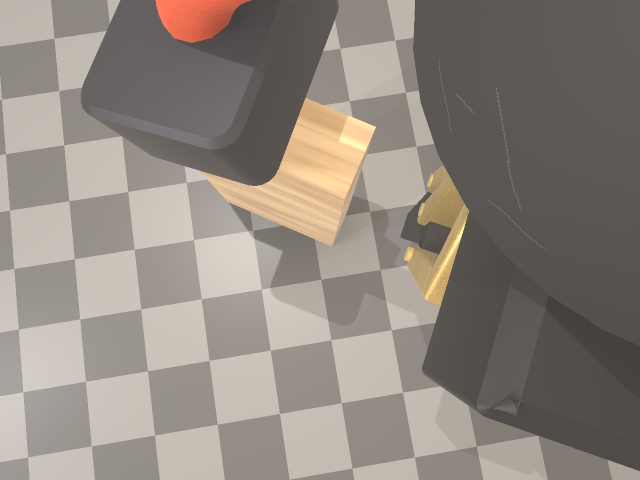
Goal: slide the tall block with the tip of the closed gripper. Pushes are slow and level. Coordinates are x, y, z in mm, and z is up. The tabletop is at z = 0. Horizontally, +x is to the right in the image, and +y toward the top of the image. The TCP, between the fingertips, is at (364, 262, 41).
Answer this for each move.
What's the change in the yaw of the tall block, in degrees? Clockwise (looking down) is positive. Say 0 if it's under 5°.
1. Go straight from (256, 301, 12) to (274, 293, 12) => 0
